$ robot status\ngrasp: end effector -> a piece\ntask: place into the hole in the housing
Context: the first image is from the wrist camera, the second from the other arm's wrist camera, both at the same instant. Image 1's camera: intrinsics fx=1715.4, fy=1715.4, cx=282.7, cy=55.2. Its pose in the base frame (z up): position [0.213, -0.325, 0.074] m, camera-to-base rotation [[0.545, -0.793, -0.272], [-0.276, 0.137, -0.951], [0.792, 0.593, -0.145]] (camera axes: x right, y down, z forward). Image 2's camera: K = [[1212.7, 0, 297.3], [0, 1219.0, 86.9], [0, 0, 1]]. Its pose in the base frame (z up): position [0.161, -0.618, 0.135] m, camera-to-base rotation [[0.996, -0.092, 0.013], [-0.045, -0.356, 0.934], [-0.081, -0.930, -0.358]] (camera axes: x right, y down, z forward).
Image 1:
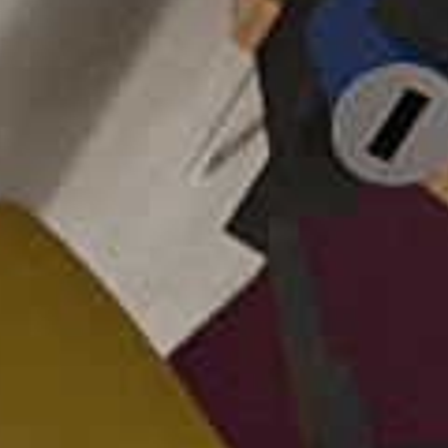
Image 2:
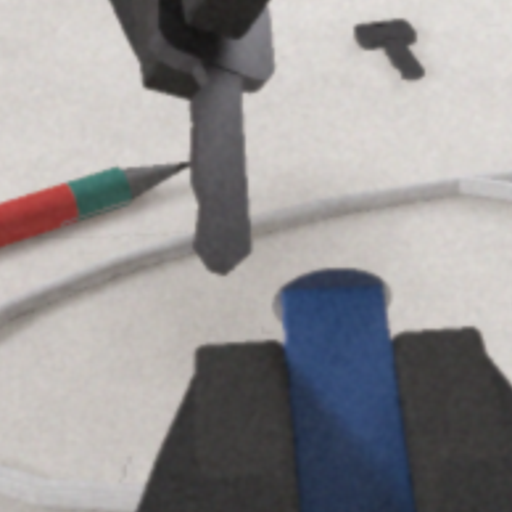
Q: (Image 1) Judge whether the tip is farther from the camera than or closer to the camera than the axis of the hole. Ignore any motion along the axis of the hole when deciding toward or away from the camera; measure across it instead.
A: Farther
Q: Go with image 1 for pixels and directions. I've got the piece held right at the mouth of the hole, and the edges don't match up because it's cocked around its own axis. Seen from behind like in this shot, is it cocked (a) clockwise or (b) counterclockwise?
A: b
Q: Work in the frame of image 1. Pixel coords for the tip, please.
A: (280, 241)
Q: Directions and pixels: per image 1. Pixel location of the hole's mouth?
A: (397, 125)
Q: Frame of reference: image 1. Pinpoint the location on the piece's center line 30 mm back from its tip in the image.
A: (318, 417)
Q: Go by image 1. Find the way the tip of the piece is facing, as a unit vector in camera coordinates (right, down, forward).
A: [-0.11, -0.39, 0.92]
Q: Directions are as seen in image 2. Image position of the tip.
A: (221, 269)
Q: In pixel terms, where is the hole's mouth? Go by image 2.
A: (332, 302)
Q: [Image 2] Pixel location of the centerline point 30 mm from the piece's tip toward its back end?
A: (214, 91)
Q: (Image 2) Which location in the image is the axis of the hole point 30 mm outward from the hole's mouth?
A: (310, 106)
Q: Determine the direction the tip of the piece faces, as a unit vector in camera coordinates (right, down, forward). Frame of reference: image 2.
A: [0.08, 0.73, -0.67]
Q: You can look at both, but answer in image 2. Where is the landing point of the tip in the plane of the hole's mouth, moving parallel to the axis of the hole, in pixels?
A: (224, 347)
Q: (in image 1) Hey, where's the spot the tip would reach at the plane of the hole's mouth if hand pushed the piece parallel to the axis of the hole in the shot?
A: (268, 190)
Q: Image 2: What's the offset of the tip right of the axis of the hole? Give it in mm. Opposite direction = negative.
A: -13
